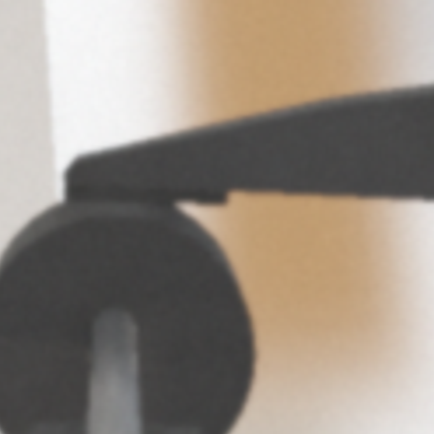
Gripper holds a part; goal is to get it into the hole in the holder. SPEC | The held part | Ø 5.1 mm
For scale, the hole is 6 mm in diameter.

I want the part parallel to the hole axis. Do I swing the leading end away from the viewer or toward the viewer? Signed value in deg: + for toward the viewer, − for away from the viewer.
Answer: 0
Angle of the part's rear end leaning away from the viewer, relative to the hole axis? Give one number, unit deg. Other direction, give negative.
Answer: 0
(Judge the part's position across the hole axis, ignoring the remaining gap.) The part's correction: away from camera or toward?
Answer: Away from the camera.
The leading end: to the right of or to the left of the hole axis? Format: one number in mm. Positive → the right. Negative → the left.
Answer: +0.2
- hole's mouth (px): x=113, y=350
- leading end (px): x=114, y=328
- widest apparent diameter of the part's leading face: 40 px
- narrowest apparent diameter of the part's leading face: 39 px
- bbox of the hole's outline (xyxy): [89, 327, 136, 373]
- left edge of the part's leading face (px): x=93, y=329
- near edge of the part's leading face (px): x=113, y=308
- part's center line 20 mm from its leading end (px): x=114, y=382
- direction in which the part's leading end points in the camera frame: [0.01, -0.08, 1.00]
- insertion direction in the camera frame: [0.01, -0.08, 1.00]
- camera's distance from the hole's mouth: 18.0 cm
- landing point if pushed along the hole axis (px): x=113, y=328
